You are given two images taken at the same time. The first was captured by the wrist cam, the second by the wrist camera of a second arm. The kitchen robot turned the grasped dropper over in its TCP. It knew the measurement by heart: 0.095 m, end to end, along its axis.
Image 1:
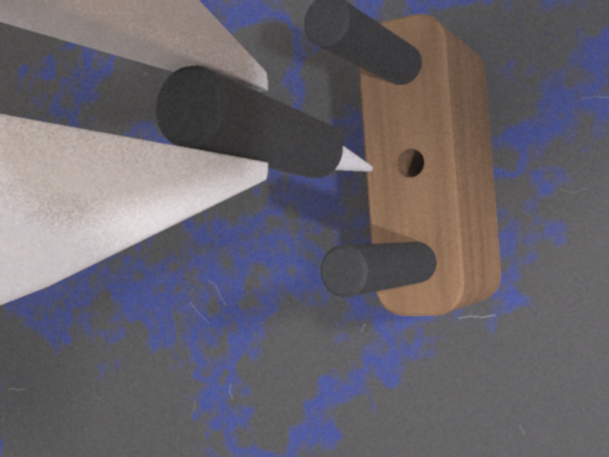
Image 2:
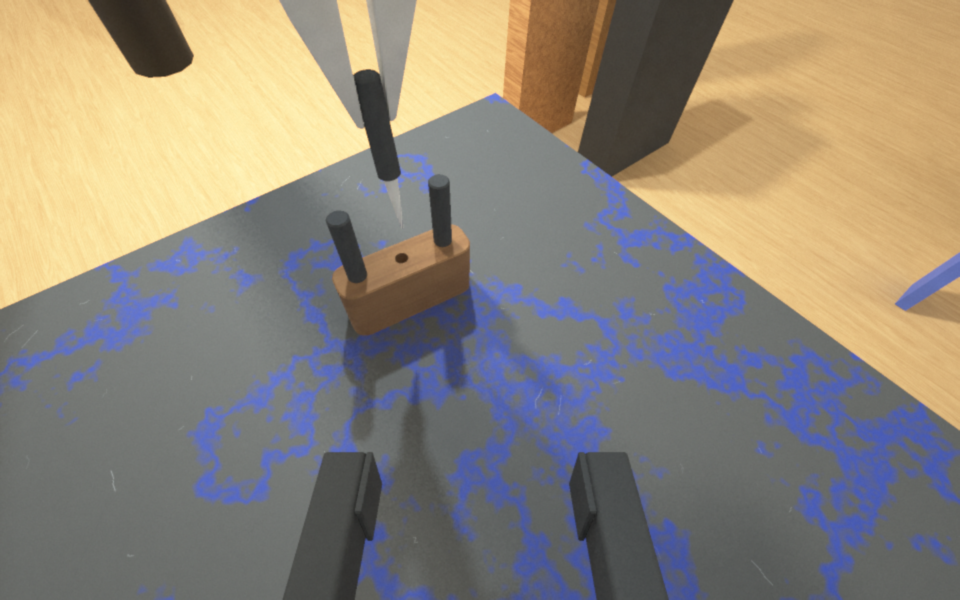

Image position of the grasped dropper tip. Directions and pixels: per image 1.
(369, 168)
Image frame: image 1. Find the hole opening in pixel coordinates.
(410, 163)
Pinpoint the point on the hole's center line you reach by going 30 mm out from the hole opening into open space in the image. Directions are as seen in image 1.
(373, 154)
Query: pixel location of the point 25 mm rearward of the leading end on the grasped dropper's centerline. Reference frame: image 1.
(339, 158)
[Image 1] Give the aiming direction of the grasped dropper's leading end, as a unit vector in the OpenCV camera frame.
[0.40, 0.02, 0.92]
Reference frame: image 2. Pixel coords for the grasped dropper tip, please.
(402, 227)
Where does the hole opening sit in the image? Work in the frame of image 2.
(401, 258)
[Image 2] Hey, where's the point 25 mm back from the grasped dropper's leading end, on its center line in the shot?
(394, 196)
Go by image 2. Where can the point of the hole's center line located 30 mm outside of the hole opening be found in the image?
(395, 228)
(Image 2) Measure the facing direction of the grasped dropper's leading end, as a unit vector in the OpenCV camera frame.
[0.05, 0.61, 0.79]
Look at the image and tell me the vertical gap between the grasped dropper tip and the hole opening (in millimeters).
30.0
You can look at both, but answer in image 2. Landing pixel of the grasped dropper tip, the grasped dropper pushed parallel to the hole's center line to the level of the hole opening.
(407, 257)
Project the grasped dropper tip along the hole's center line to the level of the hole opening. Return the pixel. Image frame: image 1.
(407, 175)
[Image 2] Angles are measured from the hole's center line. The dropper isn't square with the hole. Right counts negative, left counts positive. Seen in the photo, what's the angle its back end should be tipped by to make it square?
-2.6°
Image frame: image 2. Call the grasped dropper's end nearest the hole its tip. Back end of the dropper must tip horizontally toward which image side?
Right
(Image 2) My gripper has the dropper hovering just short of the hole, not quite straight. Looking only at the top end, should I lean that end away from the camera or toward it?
Toward the camera.
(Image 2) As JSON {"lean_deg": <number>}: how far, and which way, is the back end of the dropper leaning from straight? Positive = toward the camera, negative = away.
{"lean_deg": -5.6}
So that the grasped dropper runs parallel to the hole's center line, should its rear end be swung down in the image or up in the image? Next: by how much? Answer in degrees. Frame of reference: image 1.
2.8° down
